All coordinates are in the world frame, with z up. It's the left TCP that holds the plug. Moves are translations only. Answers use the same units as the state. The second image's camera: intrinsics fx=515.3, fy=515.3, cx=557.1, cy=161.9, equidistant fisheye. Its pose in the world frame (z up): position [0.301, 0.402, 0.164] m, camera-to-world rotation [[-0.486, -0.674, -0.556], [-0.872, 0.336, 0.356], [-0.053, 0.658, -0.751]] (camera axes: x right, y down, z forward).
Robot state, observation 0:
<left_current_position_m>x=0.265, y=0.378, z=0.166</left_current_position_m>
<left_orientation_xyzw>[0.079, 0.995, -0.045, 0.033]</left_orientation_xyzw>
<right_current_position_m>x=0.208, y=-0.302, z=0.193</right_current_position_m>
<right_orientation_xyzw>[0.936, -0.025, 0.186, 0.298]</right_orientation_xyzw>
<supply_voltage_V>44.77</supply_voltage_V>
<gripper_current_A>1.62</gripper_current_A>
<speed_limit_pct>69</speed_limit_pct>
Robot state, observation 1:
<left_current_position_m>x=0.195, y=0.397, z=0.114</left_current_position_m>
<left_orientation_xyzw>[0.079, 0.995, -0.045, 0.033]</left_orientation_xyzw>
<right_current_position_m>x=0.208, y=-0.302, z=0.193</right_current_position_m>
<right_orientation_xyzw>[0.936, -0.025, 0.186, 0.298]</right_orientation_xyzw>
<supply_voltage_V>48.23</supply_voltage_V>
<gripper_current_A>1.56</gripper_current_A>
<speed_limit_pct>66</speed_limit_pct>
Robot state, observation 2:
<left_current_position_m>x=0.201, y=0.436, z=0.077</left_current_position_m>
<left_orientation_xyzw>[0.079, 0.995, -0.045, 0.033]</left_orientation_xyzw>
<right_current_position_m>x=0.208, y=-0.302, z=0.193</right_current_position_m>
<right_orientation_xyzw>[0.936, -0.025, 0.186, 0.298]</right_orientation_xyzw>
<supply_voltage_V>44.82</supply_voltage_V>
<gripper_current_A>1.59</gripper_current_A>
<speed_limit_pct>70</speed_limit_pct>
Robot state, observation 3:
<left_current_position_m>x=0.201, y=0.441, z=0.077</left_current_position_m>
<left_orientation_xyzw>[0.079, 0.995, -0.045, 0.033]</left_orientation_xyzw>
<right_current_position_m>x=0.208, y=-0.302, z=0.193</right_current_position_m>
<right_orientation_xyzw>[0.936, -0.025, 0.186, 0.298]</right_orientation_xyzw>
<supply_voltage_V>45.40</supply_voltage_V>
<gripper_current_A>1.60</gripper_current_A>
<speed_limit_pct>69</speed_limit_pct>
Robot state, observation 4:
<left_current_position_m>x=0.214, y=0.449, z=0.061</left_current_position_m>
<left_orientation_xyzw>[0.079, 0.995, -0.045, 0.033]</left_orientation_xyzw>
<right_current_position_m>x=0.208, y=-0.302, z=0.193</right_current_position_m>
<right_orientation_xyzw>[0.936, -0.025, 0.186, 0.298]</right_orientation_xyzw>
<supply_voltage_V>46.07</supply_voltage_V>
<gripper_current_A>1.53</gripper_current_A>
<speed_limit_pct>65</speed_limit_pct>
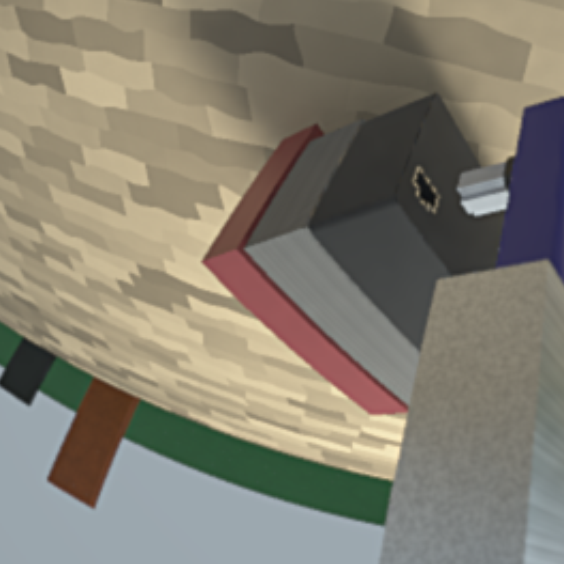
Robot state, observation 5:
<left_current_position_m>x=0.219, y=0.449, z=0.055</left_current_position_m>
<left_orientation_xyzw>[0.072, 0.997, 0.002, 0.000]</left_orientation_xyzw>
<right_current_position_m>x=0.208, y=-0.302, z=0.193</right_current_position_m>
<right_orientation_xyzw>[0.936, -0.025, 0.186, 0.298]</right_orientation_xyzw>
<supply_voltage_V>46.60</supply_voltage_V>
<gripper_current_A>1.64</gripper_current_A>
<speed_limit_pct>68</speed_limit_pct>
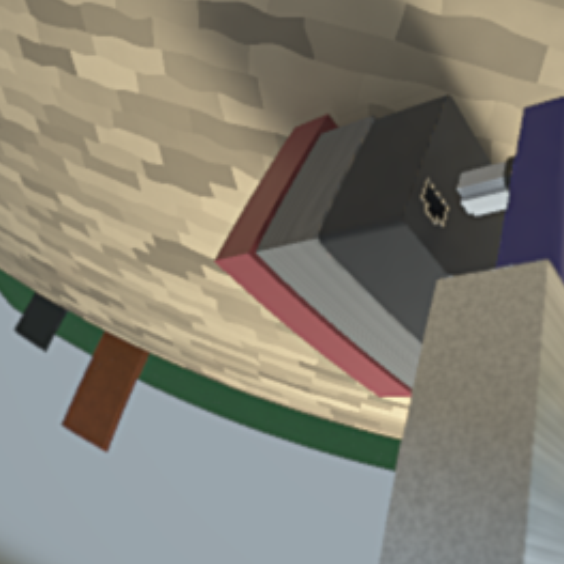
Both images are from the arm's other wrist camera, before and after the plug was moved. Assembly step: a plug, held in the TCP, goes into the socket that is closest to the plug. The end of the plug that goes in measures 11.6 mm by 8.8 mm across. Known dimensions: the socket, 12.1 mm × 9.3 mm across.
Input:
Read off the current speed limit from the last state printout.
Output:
68%
